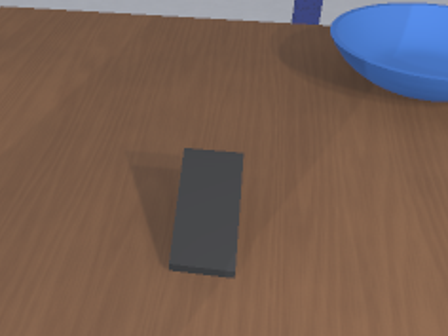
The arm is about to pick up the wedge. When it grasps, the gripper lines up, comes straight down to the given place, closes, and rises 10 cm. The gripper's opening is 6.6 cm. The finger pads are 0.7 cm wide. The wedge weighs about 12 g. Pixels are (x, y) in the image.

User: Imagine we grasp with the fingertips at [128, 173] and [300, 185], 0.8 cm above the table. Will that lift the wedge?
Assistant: Yes
